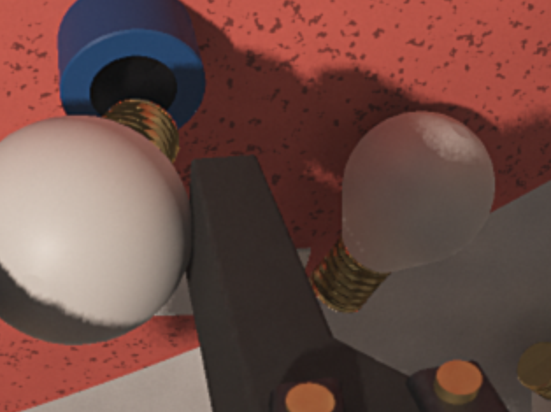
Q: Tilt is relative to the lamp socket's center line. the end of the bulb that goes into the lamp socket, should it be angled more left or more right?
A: left

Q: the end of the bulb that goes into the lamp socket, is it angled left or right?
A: right

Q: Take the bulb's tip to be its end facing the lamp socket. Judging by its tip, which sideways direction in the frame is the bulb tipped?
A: Right

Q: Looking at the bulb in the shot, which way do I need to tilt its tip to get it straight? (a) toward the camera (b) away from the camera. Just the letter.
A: a

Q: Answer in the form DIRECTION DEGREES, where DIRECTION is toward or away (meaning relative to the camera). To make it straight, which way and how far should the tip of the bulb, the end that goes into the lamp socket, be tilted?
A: toward 19

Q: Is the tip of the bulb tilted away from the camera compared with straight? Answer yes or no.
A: yes
